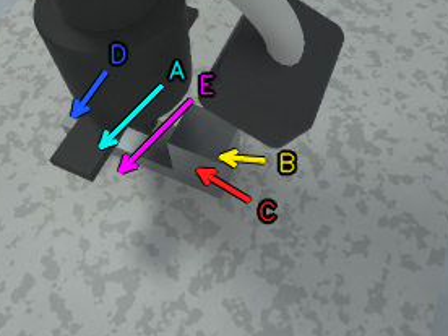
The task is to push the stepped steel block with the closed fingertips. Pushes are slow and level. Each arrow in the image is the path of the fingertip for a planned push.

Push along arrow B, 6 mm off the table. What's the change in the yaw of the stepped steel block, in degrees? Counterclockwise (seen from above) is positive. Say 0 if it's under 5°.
0
